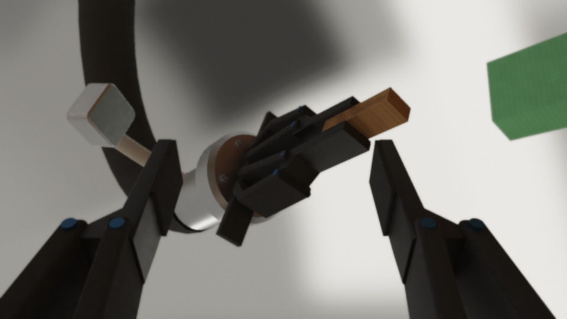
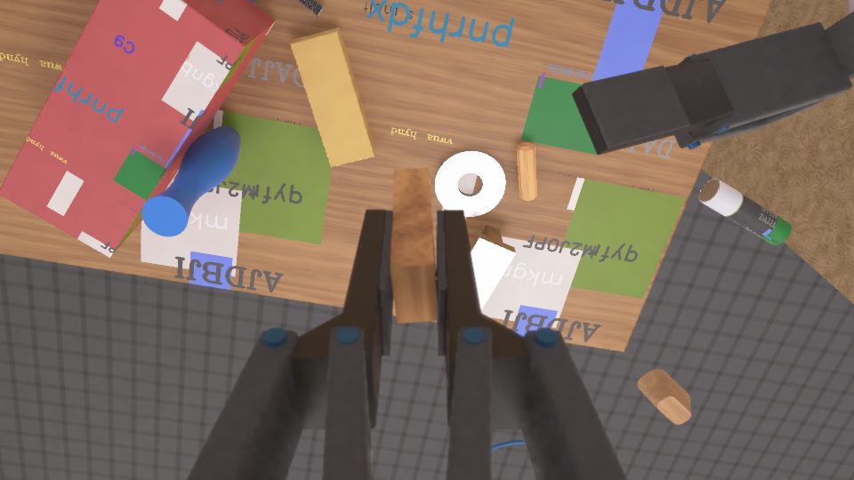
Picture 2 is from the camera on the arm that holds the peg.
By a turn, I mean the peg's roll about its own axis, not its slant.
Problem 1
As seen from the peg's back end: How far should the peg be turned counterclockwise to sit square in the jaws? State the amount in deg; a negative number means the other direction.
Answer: -4
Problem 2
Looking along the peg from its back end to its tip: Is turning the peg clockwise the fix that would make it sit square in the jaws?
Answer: yes
